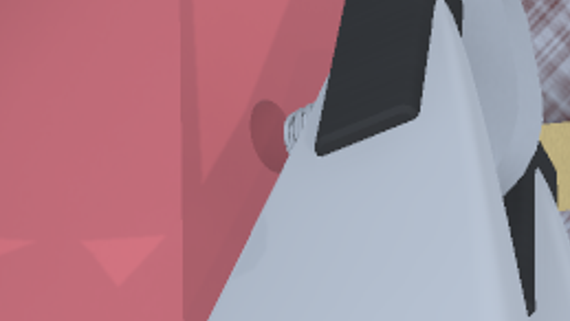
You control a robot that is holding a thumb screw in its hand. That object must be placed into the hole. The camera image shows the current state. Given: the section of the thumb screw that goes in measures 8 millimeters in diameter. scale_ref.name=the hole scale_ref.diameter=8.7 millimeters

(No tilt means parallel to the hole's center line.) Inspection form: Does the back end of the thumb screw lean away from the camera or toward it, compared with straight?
The back end leans 2° toward the camera.

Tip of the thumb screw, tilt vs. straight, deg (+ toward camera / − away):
-2°

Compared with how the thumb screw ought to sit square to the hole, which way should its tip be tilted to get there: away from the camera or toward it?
Toward it

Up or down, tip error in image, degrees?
Down 7°

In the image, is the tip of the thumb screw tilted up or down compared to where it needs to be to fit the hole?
down

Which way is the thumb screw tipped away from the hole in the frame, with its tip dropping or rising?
dropping

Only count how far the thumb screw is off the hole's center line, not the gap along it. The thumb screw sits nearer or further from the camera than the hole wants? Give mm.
Nearer, 5.4 mm.

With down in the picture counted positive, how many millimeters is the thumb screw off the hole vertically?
1.9 mm

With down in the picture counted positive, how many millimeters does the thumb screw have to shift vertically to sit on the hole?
-1.9 mm

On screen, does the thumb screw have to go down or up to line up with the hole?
Up
